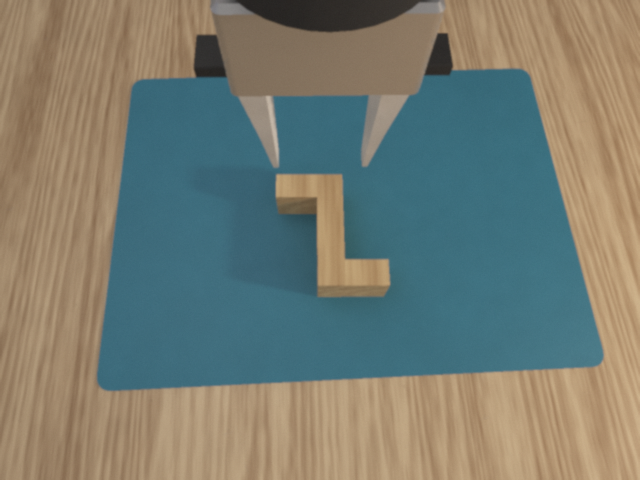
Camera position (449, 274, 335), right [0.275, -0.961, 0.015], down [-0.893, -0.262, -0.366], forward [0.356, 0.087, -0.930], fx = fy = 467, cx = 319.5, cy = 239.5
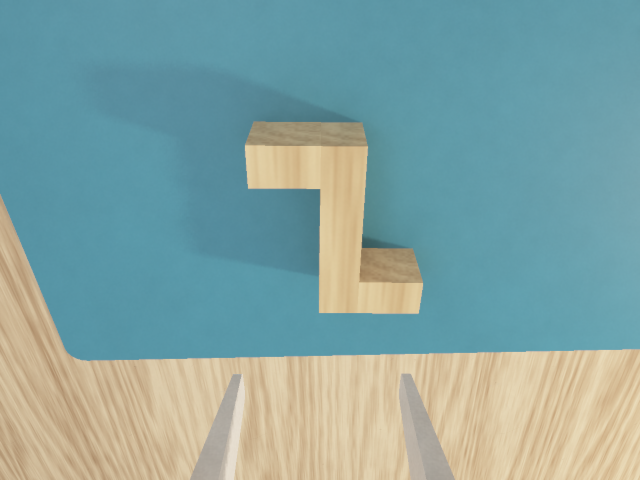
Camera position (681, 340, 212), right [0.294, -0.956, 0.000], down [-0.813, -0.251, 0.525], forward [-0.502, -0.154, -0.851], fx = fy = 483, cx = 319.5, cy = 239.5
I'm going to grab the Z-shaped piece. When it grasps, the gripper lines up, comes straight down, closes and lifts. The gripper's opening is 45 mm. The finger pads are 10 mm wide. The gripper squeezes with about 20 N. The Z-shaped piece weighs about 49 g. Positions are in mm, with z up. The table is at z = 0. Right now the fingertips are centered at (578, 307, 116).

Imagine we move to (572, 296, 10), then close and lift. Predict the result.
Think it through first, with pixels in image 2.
Open fingertips: (293, 227) and (386, 226)
Their height above the table: 10 mm
Way in: clear.
The fingers overlap it by 20 mm from their tips.
Width at the pads: 18 mm
Once gripped, the pads press on it head-on.
Weight: about 49 g
Center of mass: (339, 221), 6 mm horizontally from the middle of where it's gripped
The pads can hold that.
Answer: It's held firmly, and lifts cleanly.

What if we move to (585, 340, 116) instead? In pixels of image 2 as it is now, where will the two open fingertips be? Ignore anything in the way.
(130, 340) and (296, 339)

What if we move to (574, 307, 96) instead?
(249, 344) and (386, 344)

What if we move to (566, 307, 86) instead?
(247, 341) and (375, 341)

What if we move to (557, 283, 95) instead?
(304, 392) and (431, 392)

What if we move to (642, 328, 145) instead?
(178, 239) and (453, 238)

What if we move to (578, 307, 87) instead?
(255, 317) and (388, 317)

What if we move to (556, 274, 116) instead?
(329, 448) and (469, 448)

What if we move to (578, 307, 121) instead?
(241, 398) and (402, 398)
